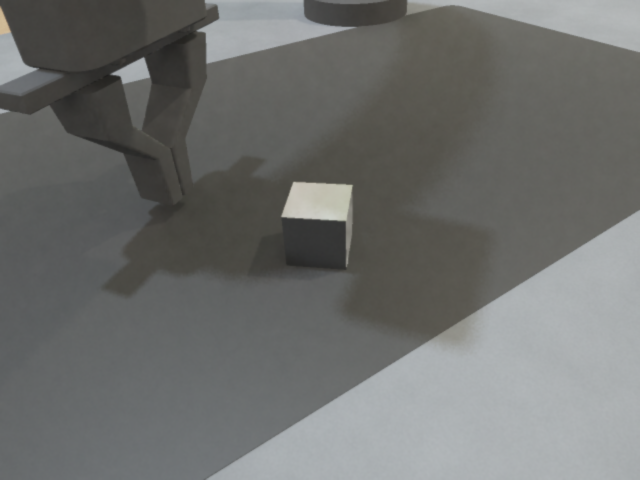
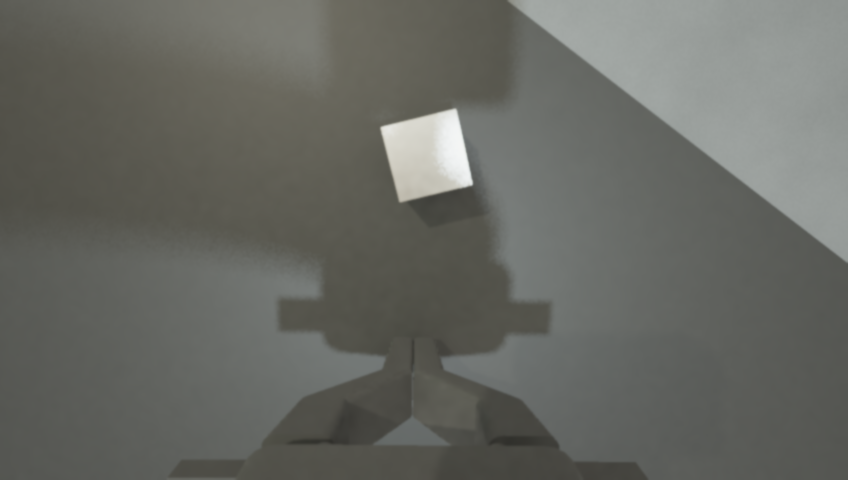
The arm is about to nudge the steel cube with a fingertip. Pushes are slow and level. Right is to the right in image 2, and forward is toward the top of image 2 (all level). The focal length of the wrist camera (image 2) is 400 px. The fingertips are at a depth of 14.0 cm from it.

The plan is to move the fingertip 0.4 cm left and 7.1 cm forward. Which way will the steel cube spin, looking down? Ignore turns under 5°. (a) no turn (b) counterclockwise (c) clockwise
c
